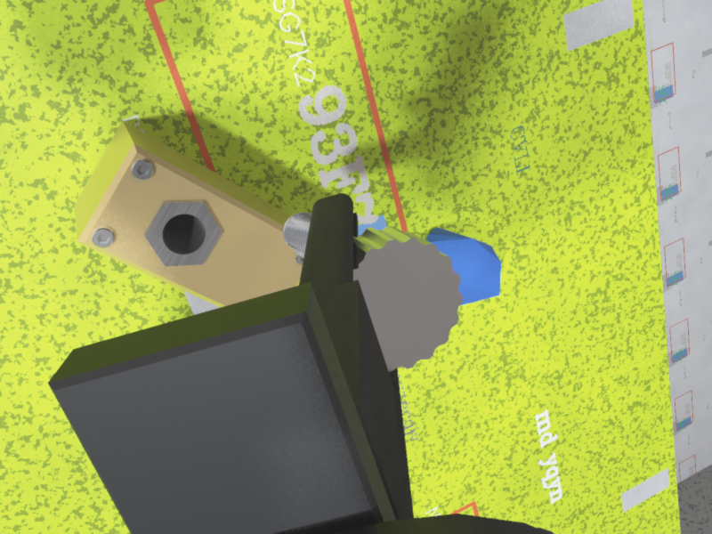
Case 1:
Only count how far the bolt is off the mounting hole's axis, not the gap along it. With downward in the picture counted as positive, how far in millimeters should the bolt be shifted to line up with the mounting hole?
+5 mm
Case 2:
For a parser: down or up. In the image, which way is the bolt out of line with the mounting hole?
up
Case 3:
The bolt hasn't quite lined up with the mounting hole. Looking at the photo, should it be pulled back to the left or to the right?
It should be pulled back to the left.
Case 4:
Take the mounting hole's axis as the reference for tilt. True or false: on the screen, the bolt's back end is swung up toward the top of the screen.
True
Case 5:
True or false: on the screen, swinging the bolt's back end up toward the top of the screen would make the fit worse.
True
